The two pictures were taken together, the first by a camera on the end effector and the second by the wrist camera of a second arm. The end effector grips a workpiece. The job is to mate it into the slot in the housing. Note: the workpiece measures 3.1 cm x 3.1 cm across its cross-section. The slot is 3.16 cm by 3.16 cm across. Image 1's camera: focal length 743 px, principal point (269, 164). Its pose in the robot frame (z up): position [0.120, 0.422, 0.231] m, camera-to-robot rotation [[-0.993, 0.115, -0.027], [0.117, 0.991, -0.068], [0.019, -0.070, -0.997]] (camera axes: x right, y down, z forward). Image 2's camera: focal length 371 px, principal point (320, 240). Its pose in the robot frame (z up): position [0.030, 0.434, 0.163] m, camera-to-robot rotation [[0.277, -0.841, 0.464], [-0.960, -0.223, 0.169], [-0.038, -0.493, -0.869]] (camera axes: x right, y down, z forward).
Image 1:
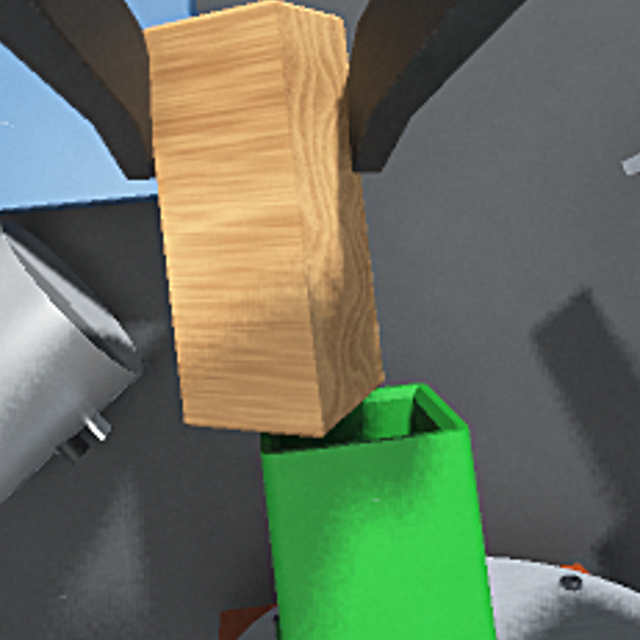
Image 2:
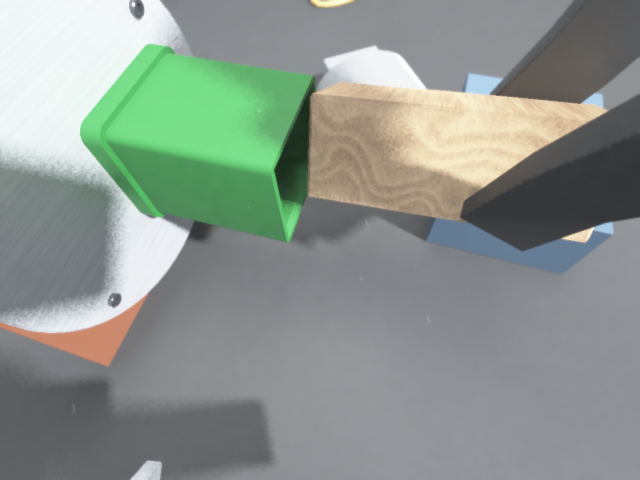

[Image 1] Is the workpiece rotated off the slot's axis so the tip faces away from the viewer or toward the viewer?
away

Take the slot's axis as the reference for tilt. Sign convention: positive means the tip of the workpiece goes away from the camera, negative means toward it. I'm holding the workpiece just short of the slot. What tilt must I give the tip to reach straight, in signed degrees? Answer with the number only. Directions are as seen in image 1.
-4

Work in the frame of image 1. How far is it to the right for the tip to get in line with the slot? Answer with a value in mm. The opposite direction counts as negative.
+13.1

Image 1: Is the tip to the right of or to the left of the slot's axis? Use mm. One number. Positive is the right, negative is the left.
-13.1

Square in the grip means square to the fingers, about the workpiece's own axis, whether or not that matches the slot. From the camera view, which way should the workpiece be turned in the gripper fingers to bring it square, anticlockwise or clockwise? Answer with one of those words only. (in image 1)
anticlockwise

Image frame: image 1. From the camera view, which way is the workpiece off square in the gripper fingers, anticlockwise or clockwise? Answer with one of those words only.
clockwise

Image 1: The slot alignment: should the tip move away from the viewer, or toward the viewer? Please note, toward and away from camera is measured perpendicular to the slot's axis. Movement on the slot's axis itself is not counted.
away

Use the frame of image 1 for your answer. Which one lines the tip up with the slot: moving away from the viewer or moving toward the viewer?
away

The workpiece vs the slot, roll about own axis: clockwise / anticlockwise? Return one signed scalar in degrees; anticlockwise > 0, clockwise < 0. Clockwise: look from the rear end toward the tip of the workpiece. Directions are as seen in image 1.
-31

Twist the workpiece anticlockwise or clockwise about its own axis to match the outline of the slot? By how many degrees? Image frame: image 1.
anticlockwise, 31°

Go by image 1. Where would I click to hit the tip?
(288, 405)

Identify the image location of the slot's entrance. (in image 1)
(352, 414)

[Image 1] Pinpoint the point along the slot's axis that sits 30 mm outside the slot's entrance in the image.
(335, 271)

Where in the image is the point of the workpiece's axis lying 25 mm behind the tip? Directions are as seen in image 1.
(275, 286)

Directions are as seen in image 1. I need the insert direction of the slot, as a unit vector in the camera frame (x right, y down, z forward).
[0.12, 0.99, -0.07]

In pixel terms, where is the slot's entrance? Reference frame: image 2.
(300, 164)

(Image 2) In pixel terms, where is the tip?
(322, 136)

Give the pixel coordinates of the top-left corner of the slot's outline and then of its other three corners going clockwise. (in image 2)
(311, 90), (316, 161), (290, 230), (277, 169)

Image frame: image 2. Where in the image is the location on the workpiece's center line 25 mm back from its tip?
(397, 145)

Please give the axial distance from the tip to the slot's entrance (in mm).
3.7 mm

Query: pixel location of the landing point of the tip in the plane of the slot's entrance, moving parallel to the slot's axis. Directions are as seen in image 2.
(312, 134)

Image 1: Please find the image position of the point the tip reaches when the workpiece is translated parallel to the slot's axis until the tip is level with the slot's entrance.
(290, 423)

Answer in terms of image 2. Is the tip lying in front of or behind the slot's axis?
behind
